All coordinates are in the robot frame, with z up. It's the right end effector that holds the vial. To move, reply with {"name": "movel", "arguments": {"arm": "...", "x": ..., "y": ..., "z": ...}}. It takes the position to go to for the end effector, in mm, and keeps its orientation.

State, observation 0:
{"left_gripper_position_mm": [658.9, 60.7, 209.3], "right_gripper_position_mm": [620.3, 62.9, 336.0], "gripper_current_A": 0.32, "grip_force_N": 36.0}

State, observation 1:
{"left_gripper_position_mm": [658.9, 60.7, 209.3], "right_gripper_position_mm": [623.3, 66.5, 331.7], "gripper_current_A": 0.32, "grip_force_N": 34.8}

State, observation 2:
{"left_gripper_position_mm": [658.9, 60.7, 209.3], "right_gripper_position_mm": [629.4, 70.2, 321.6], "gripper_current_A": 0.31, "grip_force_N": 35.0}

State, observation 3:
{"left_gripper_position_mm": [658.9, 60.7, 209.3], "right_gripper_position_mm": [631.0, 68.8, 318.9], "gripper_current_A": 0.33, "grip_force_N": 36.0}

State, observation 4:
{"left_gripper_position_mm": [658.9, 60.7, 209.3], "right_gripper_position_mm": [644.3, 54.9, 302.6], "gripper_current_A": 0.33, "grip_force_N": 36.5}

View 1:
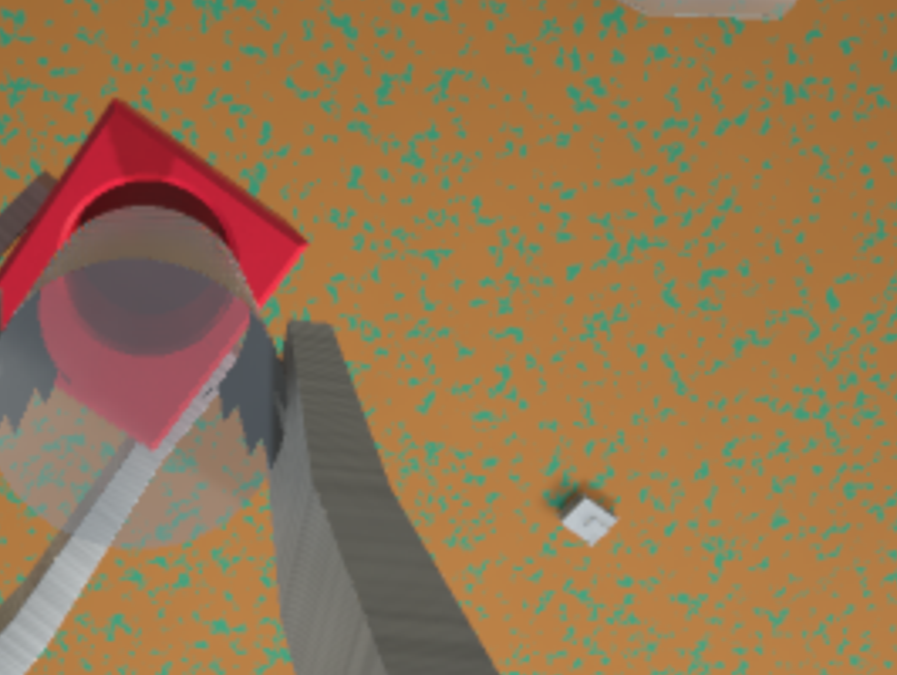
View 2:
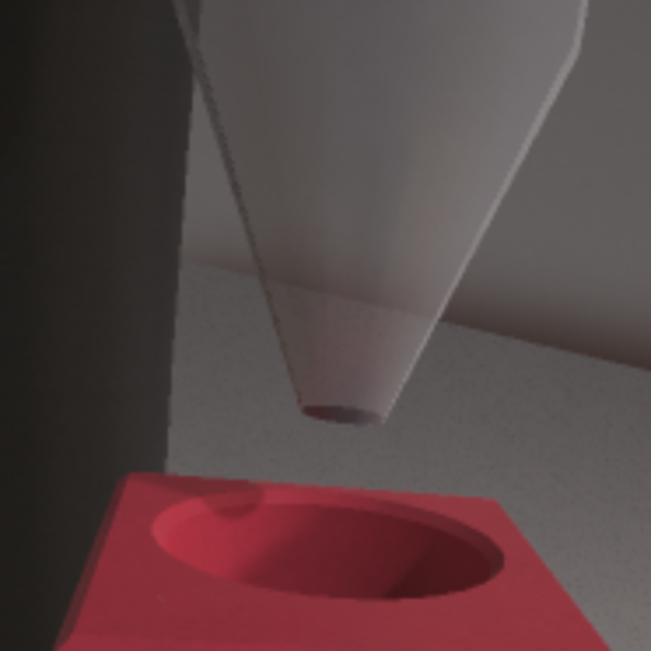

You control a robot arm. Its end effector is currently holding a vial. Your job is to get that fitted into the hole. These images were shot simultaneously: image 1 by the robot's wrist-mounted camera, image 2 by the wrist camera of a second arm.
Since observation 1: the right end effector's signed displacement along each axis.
[21.0, -11.6, -29.1]

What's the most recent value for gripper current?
0.33 A

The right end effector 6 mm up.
{"name": "movel", "arguments": {"arm": "right", "x": 644.3, "y": 54.9, "z": 308.6}}
